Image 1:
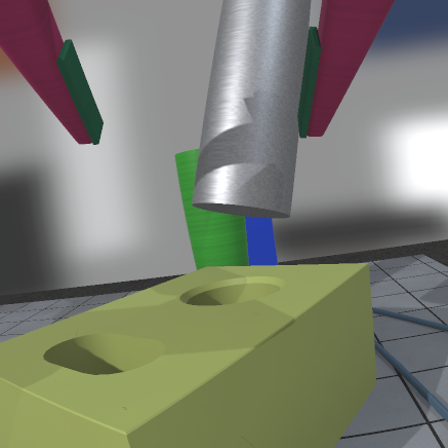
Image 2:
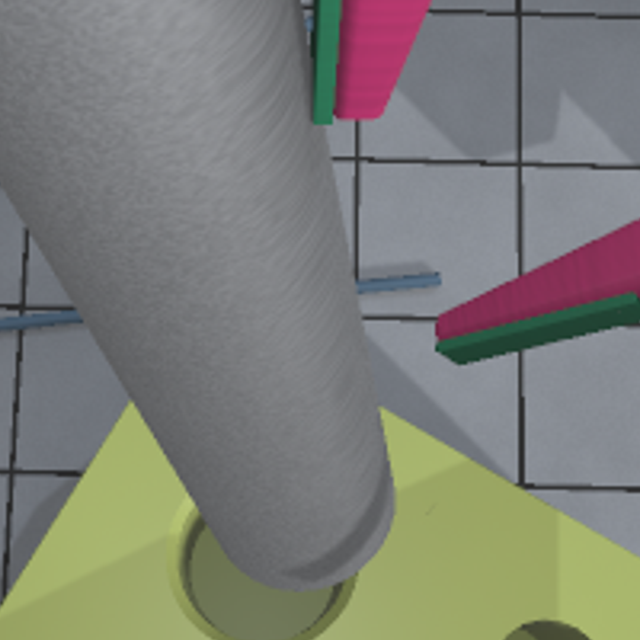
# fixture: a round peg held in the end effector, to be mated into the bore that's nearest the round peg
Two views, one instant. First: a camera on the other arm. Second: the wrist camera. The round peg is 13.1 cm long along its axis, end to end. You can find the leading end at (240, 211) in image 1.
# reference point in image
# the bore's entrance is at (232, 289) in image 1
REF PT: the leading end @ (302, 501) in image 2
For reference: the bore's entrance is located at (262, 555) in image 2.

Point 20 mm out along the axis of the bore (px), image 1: (223, 230)
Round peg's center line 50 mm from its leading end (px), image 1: (259, 63)
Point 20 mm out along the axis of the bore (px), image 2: (262, 546)
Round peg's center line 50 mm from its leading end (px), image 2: (248, 362)
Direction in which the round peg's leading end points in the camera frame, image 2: [0.16, 0.40, 0.90]
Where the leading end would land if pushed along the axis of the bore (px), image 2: (298, 518)
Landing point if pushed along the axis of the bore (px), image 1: (252, 291)
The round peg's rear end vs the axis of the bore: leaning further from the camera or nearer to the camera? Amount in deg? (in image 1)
Further, 9°
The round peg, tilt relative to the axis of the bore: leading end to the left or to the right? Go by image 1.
Left
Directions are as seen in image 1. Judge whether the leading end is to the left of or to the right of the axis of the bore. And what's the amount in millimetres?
Right, 6.3 mm
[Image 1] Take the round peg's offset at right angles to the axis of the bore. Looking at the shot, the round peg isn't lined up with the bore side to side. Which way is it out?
Right
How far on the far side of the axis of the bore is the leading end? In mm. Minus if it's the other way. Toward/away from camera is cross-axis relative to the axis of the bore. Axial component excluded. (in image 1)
-7.1
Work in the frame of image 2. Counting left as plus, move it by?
6.5 mm
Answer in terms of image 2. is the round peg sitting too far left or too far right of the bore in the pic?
too far right
